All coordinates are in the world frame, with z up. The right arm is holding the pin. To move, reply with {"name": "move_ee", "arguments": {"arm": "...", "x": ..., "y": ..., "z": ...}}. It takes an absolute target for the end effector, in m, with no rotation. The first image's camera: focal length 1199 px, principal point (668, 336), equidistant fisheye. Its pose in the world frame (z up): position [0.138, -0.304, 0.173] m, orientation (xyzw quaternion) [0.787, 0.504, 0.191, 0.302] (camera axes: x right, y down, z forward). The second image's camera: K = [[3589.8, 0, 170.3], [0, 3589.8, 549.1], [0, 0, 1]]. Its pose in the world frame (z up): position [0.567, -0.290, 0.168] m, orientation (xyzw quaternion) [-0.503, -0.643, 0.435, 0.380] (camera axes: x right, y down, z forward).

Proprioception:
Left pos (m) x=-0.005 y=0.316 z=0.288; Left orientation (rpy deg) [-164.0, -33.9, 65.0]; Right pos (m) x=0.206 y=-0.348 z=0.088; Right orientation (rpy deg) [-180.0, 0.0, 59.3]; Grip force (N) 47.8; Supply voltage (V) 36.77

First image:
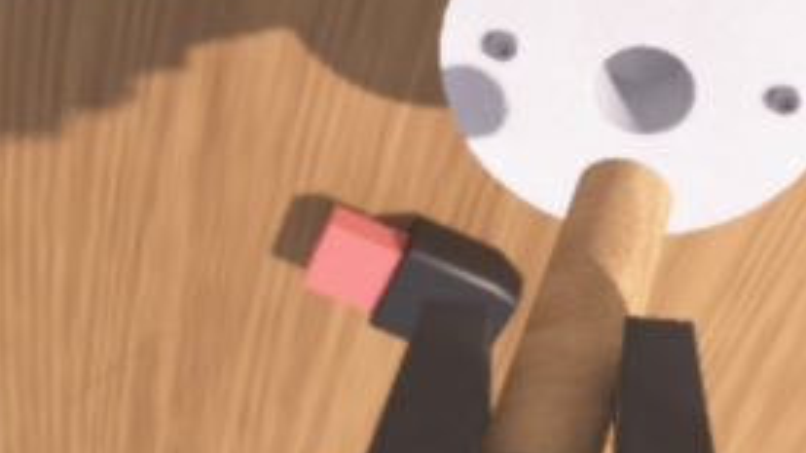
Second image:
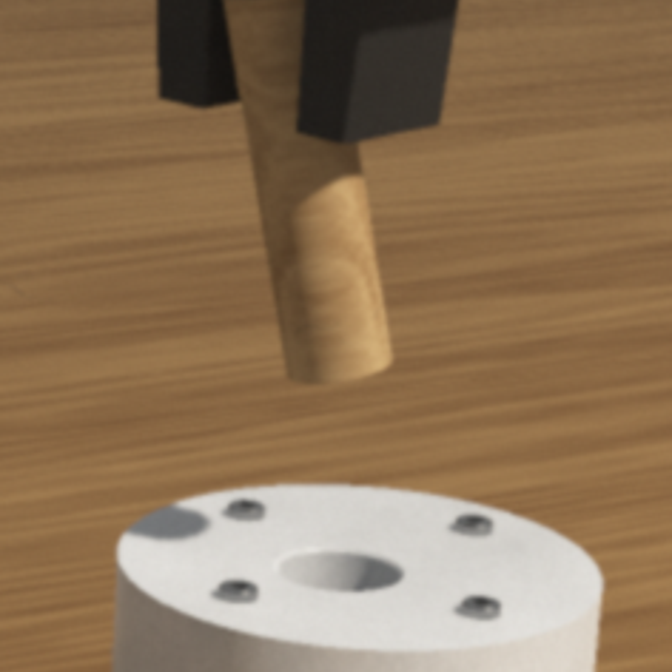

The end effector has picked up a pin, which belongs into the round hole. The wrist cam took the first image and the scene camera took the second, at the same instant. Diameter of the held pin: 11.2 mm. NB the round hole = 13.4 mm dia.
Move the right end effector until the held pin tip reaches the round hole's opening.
{"name": "move_ee", "arguments": {"arm": "right", "x": 0.206, "y": -0.346, "z": 0.066}}
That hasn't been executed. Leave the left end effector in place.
{"name": "move_ee", "arguments": {"arm": "left", "x": -0.005, "y": 0.316, "z": 0.288}}
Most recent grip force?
47.8 N
